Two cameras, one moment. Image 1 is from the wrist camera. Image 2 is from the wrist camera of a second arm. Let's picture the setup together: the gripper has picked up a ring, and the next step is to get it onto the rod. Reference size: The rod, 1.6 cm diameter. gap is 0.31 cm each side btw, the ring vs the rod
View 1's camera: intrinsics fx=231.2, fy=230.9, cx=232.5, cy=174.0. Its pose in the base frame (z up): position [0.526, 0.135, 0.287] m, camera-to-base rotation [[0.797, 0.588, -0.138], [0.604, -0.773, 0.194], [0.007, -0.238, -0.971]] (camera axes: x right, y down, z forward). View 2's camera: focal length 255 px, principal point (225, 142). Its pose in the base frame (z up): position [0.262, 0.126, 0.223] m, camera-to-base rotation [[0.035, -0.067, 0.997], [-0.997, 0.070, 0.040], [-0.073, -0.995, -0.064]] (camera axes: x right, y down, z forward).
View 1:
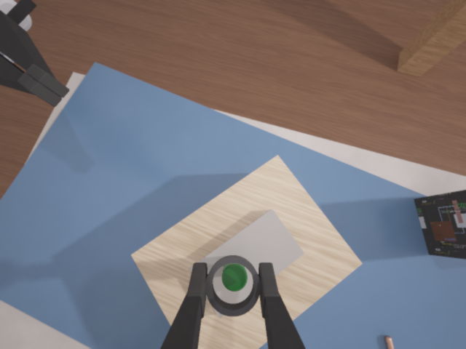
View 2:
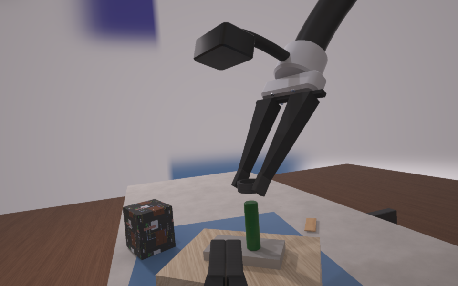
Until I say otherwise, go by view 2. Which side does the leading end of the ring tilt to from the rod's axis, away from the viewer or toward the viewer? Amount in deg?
0°
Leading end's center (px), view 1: (233, 281)
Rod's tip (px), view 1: (234, 277)
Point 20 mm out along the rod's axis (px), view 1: (235, 285)
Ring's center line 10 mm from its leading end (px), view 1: (233, 285)
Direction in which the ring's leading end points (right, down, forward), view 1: [0.00, 0.24, 0.97]
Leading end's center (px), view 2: (250, 190)
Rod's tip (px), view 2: (250, 202)
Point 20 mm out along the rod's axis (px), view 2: (249, 184)
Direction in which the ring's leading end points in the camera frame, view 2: [0.07, 1.00, 0.07]
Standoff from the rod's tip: 13.7 mm
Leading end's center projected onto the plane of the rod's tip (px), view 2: (250, 202)
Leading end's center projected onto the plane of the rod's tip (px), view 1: (232, 276)

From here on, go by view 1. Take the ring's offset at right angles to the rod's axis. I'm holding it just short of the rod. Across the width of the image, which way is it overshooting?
To the left.

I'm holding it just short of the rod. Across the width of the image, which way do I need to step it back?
To the right.
